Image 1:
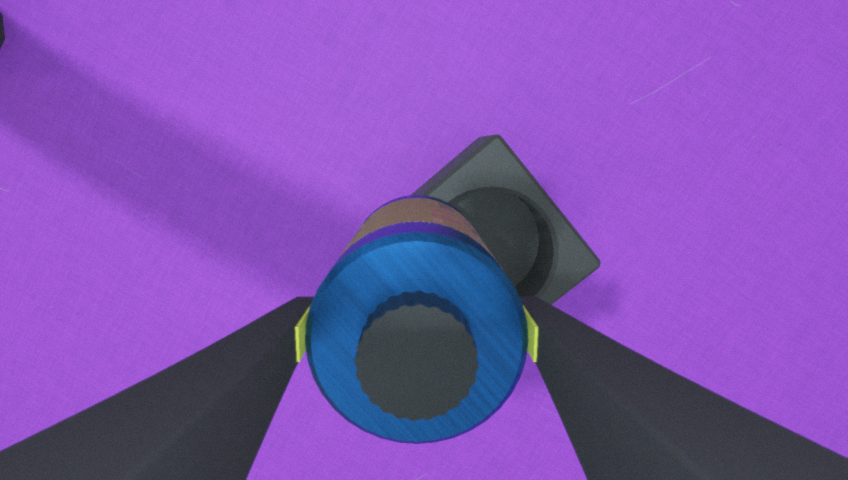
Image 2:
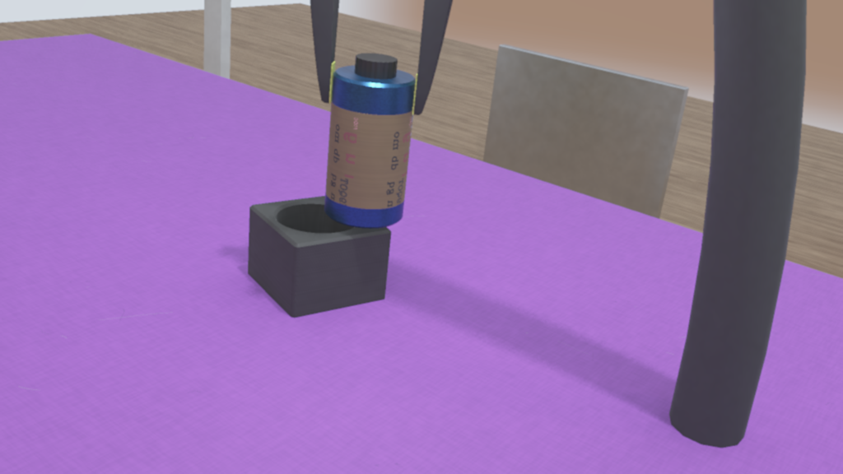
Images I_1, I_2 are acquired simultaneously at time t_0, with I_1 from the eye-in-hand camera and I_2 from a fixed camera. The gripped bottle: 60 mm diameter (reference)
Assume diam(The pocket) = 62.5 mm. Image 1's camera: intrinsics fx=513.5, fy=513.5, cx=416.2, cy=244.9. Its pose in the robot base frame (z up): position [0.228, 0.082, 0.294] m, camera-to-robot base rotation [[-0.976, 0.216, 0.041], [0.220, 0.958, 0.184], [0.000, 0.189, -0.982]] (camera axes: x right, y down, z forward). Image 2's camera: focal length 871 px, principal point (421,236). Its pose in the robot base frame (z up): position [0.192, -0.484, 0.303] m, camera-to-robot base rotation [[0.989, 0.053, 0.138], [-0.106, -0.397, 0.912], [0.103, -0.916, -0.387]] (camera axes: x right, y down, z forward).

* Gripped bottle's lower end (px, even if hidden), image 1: (416,258)
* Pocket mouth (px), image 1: (490,255)
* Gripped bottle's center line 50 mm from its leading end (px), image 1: (416,286)
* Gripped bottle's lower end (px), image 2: (363,214)
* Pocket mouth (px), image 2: (317,216)
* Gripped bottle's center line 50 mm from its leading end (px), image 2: (368,151)
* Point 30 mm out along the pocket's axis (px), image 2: (319,179)
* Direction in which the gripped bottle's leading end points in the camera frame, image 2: [-0.10, 0.92, 0.39]
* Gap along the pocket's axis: 7 mm
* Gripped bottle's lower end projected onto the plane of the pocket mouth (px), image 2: (362,222)
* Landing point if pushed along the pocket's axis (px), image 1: (416,255)
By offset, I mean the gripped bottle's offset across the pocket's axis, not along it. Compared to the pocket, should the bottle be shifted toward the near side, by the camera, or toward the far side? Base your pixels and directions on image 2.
Toward the far side, 6 mm.
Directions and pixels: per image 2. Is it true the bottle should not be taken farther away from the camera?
No
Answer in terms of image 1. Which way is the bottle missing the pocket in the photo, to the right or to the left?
It's missing it to the left.
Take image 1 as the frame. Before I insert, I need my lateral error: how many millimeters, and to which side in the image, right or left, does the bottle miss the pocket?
36 mm, left
